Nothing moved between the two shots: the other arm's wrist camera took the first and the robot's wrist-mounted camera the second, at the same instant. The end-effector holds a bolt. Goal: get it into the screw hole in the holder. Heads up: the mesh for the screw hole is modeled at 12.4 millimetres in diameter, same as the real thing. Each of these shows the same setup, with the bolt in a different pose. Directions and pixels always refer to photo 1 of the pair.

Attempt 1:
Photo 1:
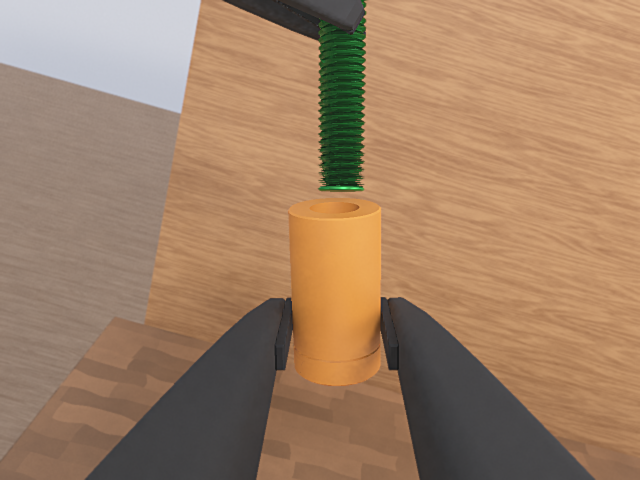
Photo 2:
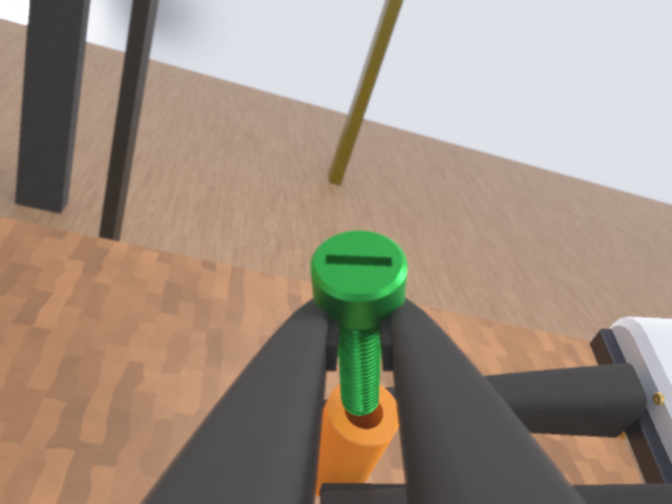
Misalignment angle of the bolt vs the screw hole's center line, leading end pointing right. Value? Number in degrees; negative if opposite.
-1

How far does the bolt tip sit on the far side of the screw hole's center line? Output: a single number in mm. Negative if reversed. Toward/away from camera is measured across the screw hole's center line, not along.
2

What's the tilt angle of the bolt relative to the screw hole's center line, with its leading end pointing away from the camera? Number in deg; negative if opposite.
-14

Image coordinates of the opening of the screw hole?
[334, 207]

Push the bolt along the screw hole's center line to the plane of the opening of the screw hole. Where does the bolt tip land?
[341, 205]

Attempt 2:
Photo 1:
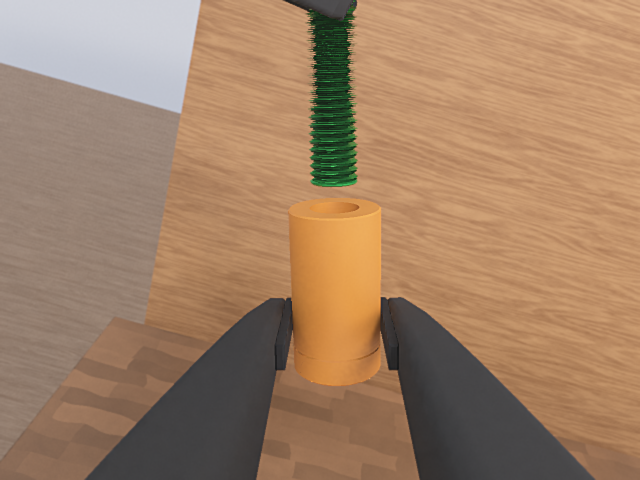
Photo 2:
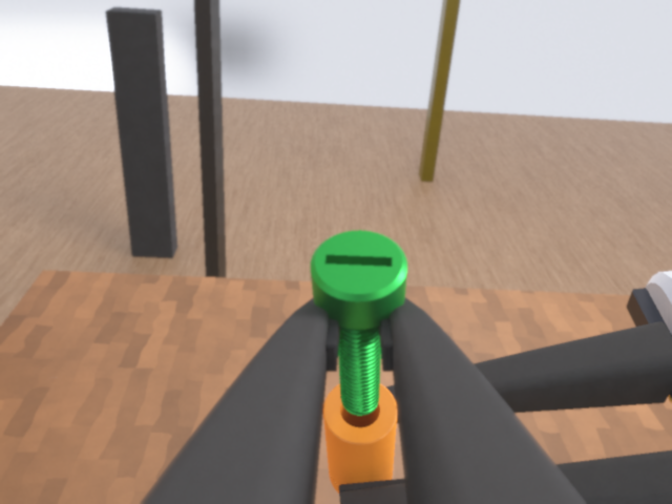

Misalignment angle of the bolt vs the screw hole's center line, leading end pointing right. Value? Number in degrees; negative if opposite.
0

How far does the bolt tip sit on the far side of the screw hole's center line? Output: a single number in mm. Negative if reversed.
0

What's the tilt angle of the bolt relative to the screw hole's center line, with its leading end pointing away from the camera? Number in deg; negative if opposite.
0

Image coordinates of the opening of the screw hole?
[334, 207]

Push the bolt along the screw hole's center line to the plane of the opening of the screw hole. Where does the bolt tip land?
[334, 207]

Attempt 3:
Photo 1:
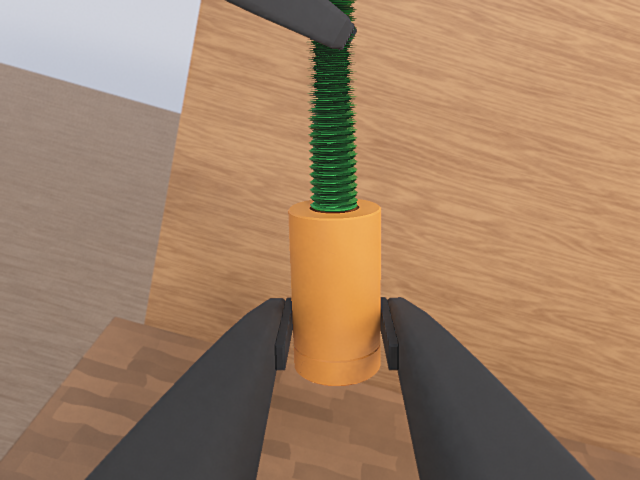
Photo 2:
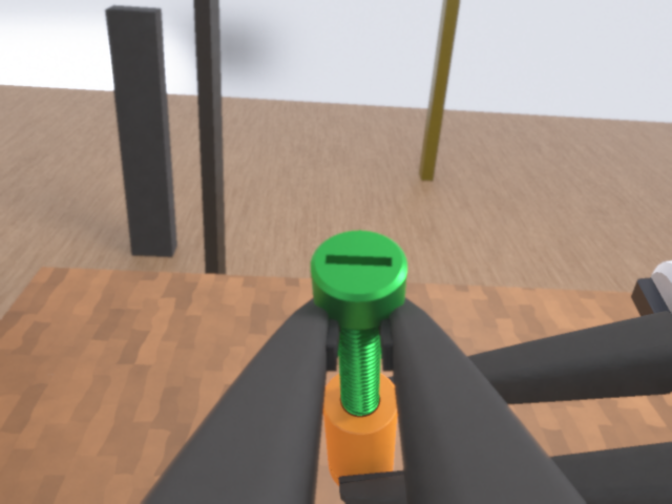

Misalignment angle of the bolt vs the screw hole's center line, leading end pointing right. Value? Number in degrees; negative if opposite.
0

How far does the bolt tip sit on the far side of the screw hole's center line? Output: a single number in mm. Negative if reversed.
0

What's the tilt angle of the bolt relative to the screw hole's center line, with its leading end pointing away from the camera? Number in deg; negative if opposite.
0

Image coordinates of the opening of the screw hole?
[334, 207]

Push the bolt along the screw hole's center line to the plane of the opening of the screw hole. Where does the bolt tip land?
[334, 207]

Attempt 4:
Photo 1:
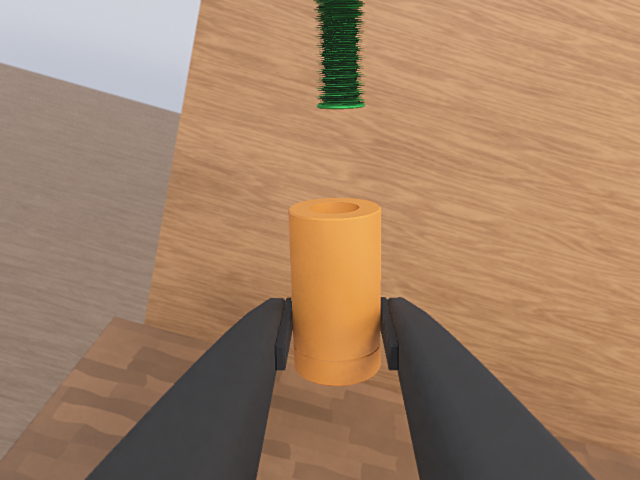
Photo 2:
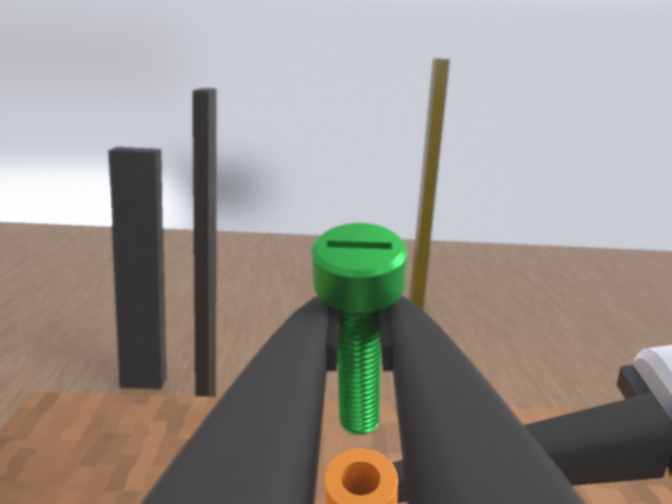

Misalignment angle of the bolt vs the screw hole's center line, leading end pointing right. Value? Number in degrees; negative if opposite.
0

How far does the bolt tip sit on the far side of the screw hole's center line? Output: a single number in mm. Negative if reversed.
0

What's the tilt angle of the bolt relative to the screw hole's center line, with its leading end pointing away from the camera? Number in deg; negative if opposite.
1

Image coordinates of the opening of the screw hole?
[334, 207]

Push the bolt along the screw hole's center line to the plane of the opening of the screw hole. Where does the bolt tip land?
[342, 207]

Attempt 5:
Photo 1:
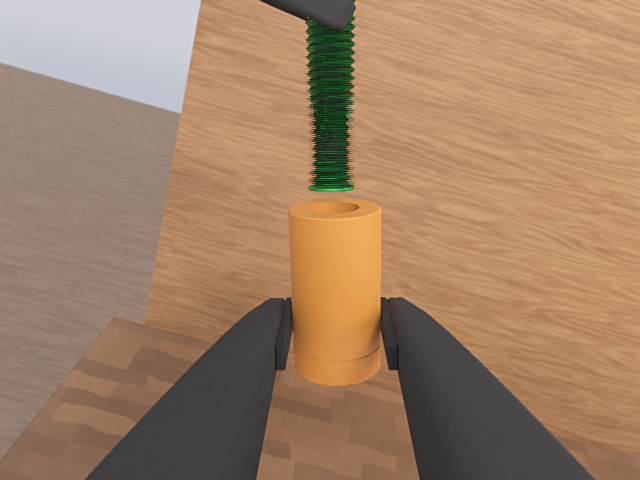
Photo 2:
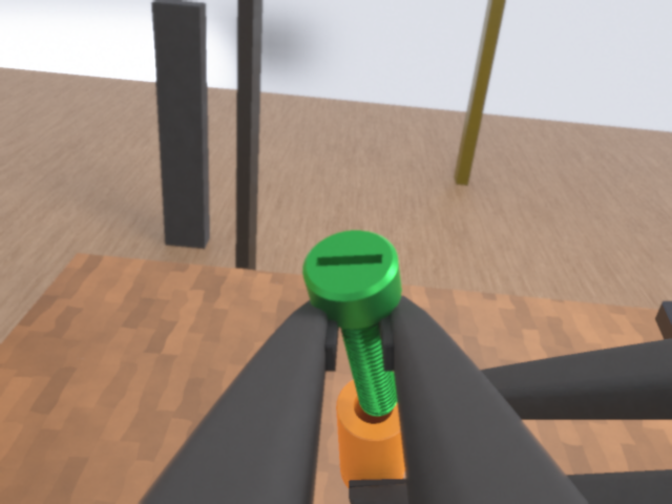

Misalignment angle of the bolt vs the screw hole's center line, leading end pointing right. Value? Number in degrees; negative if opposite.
-1

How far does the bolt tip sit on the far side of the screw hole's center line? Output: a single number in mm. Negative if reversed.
-1

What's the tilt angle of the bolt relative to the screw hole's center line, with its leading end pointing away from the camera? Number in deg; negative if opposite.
-7

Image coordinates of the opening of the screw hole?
[334, 207]

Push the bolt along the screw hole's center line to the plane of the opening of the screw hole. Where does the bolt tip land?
[331, 208]

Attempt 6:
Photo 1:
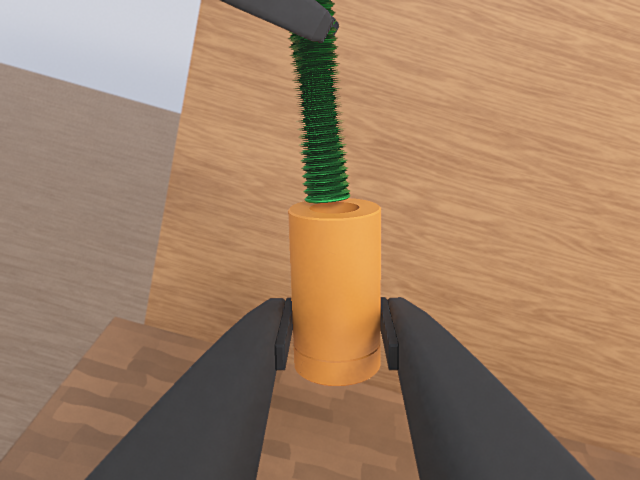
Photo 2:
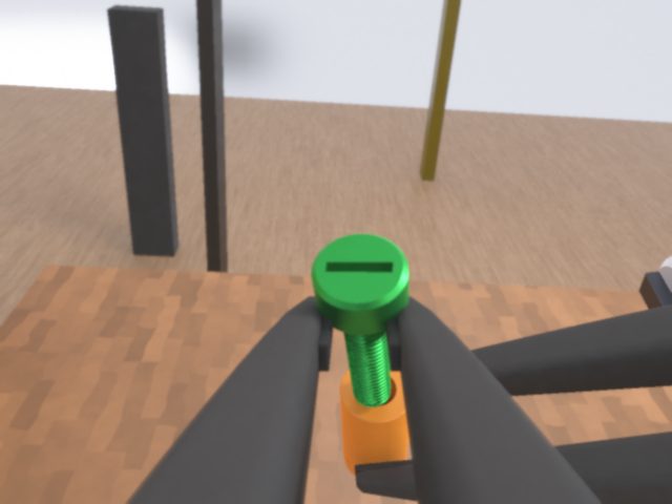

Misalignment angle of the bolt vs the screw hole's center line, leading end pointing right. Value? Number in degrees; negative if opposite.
4

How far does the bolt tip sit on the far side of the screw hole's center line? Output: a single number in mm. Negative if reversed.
2

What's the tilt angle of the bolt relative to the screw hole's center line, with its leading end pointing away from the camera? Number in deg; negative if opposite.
-4

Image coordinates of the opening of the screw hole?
[334, 207]

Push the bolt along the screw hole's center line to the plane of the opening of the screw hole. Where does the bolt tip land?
[327, 206]
